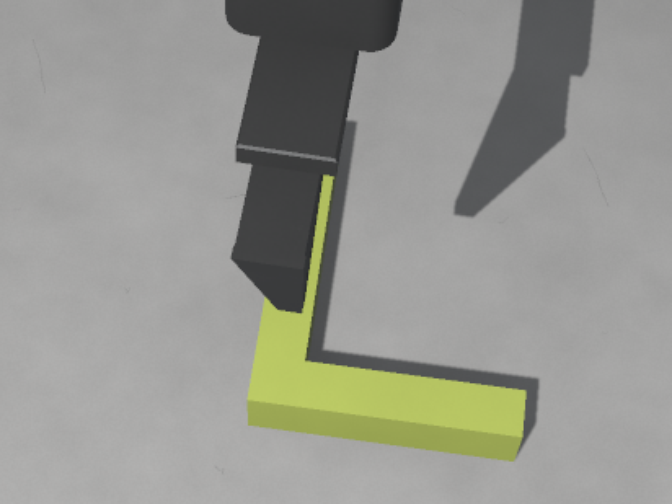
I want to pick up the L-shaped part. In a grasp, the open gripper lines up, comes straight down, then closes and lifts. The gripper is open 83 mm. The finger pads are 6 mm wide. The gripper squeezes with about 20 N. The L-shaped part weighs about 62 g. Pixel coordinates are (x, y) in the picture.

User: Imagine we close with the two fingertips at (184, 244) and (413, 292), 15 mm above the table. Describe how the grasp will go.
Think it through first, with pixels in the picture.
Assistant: Way in: clear.
The fingers overlap it by 7 mm from their tips.
Width at the pads: 17 mm
Once gripped, the pads press on it about 5° from head-on.
Weight: about 62 g
Center of mass: (340, 325), 26 mm horizontally from the middle of where it's gripped
The pads can hold that.
Answer: It's held firmly, and lifts cleanly.
